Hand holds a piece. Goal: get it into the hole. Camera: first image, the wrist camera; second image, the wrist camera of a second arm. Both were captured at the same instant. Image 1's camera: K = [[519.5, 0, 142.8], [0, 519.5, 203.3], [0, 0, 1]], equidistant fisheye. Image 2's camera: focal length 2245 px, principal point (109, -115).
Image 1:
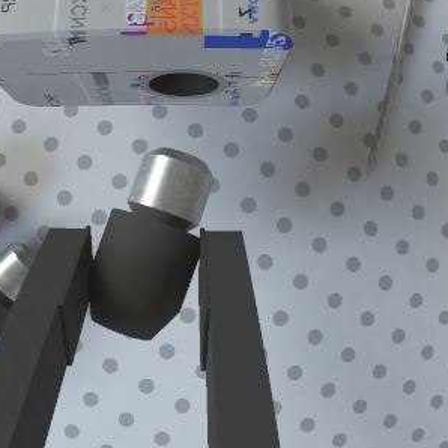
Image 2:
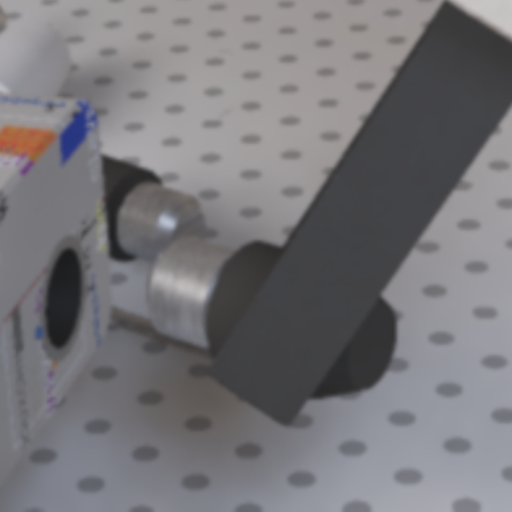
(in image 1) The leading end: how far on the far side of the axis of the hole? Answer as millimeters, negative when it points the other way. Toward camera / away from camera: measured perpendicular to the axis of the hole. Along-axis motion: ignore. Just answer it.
-5

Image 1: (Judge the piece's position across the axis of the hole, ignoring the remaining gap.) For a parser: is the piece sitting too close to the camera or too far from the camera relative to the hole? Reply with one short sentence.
It is too close to the camera.
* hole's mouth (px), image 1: (183, 85)
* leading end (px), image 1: (182, 157)
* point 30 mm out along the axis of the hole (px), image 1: (182, 227)
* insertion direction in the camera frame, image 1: [0.02, -0.99, 0.11]
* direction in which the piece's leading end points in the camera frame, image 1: [0.34, -0.94, 0.09]
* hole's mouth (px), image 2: (63, 298)
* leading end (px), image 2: (167, 281)
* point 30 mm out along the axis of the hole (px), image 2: (257, 321)
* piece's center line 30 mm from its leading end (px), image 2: (340, 335)
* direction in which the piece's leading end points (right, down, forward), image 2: [-0.78, -0.14, 0.62]
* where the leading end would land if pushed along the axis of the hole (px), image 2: (60, 269)
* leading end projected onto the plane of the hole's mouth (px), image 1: (182, 76)

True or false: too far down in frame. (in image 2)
False

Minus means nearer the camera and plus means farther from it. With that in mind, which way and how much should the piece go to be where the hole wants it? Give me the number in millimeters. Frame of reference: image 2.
+3 mm

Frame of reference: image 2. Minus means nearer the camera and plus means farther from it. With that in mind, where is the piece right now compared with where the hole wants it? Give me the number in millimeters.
-3 mm
